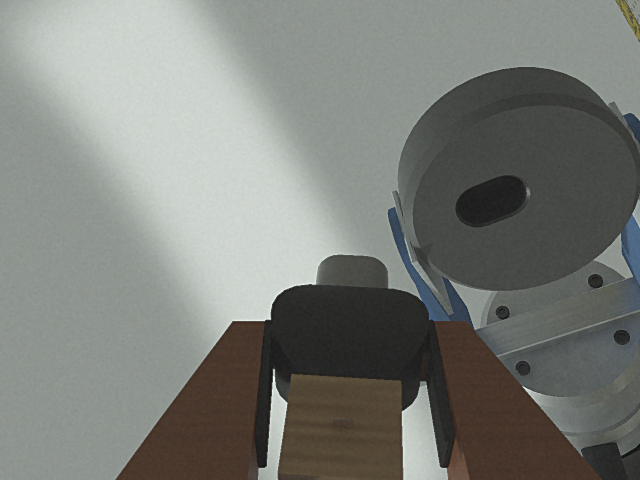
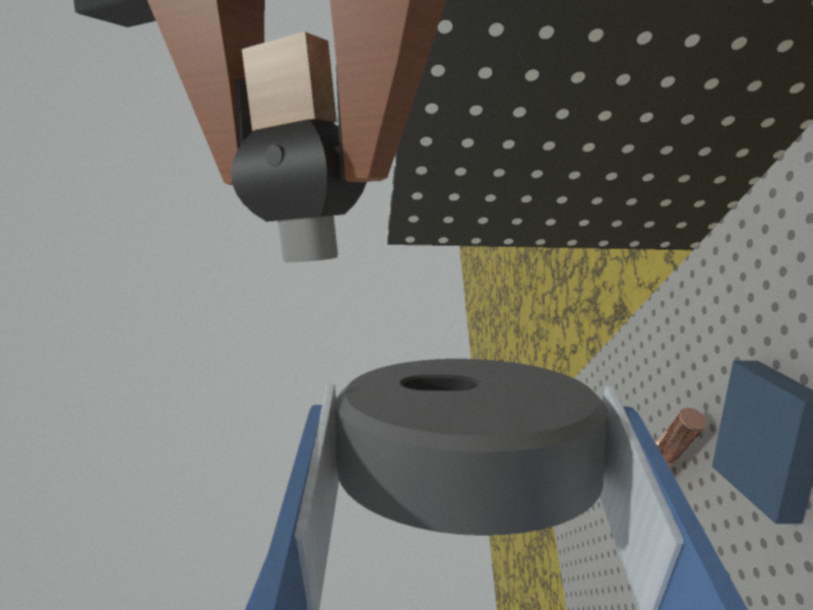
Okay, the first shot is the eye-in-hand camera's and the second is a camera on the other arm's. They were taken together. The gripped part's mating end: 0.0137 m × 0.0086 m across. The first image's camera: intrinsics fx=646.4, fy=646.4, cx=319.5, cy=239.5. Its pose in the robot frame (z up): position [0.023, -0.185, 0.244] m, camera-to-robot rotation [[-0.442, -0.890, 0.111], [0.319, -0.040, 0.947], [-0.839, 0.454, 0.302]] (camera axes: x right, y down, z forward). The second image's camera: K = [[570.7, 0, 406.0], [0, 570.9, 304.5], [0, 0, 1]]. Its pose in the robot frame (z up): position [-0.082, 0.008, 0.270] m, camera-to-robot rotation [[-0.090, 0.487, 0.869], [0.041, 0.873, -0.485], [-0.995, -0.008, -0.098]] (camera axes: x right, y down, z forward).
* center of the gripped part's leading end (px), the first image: (352, 271)
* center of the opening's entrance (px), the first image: (492, 201)
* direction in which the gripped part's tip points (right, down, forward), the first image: [0.08, -0.62, 0.78]
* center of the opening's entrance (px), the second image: (439, 382)
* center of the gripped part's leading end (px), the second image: (310, 259)
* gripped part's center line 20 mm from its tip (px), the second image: (300, 170)
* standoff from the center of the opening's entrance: 24.5 mm
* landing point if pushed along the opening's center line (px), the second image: (313, 364)
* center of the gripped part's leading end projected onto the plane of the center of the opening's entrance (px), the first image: (348, 202)

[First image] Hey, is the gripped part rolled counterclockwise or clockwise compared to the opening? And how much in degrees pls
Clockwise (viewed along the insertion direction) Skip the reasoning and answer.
26 deg clockwise

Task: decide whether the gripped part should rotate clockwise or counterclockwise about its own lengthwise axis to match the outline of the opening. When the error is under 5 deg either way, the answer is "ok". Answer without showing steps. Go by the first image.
counterclockwise

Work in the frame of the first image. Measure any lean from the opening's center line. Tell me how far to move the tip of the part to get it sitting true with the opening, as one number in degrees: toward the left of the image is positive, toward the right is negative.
5°

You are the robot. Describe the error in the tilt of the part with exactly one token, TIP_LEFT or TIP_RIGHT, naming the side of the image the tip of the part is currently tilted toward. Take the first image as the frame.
TIP_RIGHT

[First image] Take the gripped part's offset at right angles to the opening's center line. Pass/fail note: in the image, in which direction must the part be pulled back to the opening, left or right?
Right

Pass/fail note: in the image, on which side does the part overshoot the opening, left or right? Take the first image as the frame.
Left

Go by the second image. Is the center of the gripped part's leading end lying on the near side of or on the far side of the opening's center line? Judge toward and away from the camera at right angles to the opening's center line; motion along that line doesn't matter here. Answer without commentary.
far side

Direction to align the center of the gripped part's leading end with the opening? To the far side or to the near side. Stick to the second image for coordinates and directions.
near side
